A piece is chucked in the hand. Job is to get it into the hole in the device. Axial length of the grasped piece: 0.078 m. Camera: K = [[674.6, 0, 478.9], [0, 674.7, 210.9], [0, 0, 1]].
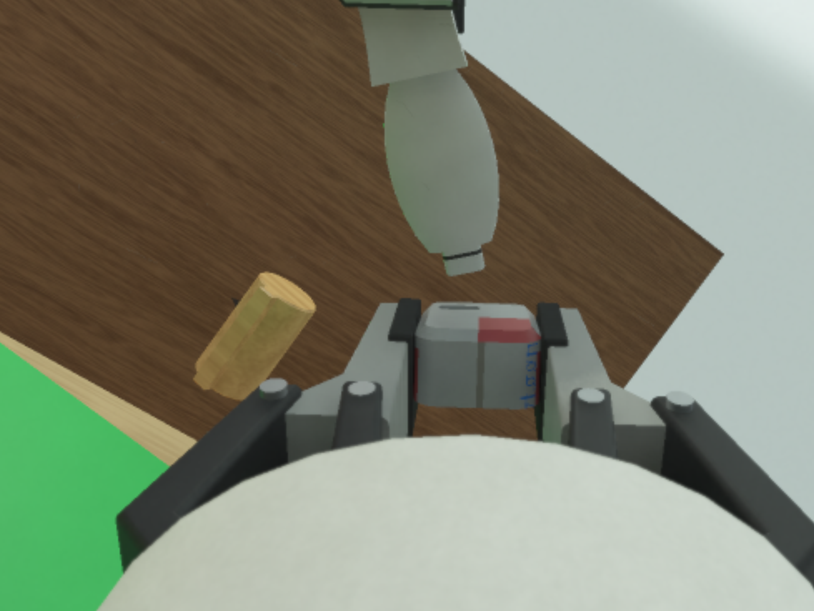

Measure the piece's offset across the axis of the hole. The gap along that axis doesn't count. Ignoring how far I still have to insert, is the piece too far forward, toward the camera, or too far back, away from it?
It's too far back.
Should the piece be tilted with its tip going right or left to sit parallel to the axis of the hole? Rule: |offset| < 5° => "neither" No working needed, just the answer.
Left
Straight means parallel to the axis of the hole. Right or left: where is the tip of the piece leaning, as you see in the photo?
right
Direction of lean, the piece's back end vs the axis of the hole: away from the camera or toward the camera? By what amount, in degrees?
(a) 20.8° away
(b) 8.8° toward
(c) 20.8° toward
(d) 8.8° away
b
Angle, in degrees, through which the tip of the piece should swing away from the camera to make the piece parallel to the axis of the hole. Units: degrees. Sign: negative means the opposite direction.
-8.8
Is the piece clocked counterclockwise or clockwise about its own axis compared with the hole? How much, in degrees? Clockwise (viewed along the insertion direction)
0.0°
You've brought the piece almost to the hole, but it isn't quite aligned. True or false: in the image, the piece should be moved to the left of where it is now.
True
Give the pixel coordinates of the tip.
(466, 271)
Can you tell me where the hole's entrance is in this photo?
(459, 307)
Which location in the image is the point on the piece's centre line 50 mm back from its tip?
(421, 69)
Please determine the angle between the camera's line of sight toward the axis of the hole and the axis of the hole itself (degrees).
77.5°
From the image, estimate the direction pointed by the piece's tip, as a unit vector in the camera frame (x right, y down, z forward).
[0.20, 0.95, 0.23]
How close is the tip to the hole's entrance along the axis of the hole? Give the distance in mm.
7 mm
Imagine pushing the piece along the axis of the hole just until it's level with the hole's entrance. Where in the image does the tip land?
(465, 300)
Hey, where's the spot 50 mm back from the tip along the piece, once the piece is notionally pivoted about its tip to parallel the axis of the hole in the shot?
(471, 66)
